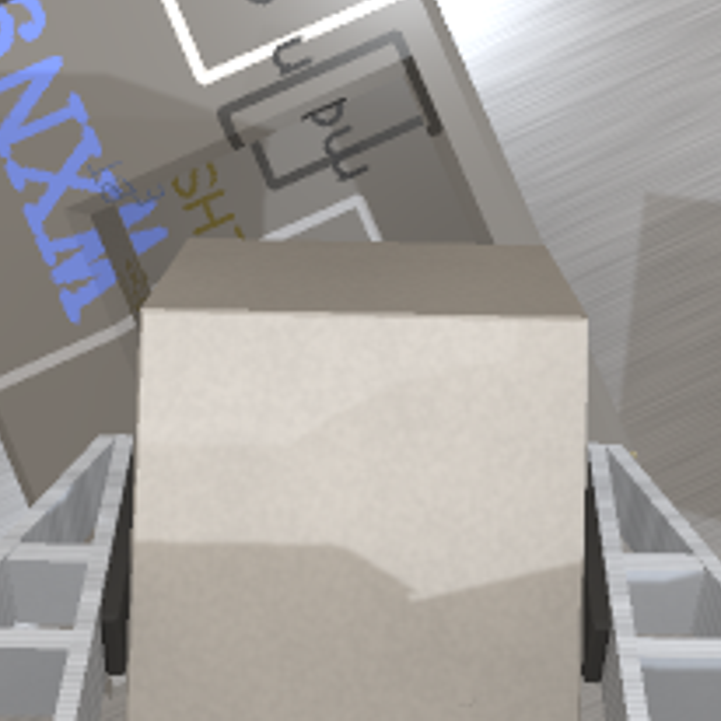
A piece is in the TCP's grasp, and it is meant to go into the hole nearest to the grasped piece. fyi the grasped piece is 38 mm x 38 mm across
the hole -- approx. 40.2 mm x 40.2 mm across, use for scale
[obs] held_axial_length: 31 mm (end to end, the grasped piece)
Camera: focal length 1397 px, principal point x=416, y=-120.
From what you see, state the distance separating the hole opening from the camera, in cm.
17.0 cm
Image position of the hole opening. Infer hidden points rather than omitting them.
x=314, y=307
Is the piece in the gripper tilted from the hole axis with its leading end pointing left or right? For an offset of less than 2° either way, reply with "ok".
ok
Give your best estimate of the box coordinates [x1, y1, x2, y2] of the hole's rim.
[86, 77, 542, 542]
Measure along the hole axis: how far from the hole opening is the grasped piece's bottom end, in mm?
Unclear when looking along the axis: probably 0 to 18 mm. A side view would help.
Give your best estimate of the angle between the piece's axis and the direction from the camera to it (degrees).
18
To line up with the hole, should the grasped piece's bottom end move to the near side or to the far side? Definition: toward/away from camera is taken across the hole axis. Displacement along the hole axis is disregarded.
Near side
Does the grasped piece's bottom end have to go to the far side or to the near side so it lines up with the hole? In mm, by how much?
8.1 mm to the near side
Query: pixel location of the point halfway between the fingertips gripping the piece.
x=361, y=468
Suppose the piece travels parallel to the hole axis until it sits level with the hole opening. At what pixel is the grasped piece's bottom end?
x=363, y=383
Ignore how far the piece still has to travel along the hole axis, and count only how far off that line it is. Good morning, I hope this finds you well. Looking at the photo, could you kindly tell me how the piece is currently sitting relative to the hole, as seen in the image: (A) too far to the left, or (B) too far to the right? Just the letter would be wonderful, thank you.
B
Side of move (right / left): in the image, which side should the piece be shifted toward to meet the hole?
Left
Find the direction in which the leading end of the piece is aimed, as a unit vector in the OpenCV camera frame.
[-0.03, 0.06, 1.00]
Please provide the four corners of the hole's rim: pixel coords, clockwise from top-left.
x=86, y=218, x=403, y=77, x=542, y=395, x=223, y=542
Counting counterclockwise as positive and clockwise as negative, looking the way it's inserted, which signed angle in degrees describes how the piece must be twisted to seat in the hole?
25°
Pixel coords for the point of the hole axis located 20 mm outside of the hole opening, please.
x=305, y=355
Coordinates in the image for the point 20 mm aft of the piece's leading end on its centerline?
x=360, y=494
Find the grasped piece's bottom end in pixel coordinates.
x=362, y=422
